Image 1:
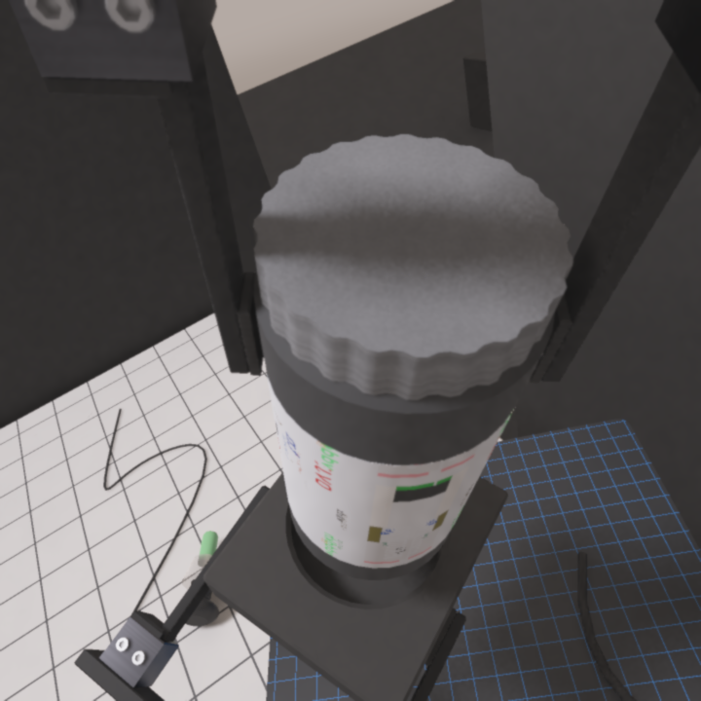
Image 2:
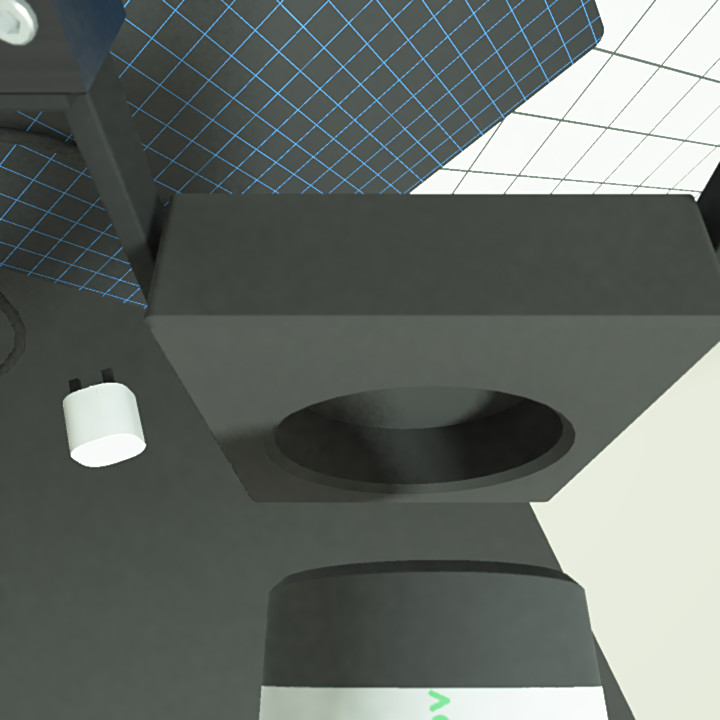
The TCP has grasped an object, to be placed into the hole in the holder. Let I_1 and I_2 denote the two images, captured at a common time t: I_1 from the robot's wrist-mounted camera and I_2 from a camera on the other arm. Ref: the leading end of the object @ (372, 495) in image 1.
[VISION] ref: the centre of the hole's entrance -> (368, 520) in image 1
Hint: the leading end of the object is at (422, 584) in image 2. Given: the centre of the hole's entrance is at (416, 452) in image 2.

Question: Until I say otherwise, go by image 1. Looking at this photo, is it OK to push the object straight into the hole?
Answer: Yes. It's lined up and straight, so slide it straight in.
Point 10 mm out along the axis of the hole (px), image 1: (369, 511)
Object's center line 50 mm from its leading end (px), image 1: (382, 427)
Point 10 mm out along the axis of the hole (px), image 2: (419, 499)
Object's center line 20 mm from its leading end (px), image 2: (428, 708)
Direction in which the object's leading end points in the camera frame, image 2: [0.00, -0.88, 0.48]
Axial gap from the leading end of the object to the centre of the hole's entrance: 26.3 mm
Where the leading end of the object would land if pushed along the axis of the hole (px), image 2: (416, 452)
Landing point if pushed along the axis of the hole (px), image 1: (368, 521)
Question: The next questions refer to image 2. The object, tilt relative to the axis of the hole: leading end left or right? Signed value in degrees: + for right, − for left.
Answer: 0
